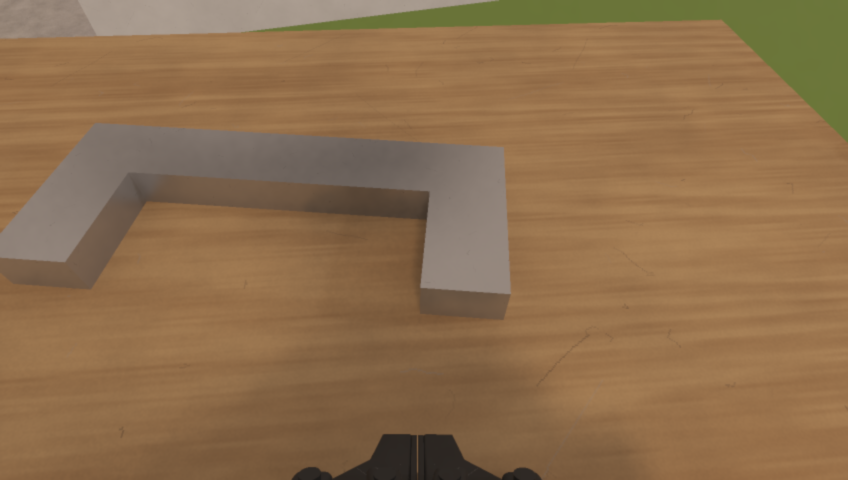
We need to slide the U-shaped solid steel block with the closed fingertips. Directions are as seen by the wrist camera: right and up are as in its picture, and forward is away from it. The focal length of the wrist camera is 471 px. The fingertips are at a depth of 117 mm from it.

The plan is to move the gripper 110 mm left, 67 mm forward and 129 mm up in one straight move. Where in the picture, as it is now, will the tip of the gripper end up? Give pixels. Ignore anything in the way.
[137, 53]

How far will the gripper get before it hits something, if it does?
All the way

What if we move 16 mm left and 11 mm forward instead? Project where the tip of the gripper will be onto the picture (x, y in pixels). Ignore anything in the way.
[359, 449]

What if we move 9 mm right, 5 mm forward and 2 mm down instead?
[453, 467]

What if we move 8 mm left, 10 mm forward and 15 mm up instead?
[386, 395]

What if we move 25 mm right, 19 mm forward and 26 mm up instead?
[505, 345]

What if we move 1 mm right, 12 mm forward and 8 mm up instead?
[420, 418]

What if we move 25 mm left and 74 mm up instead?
[316, 169]
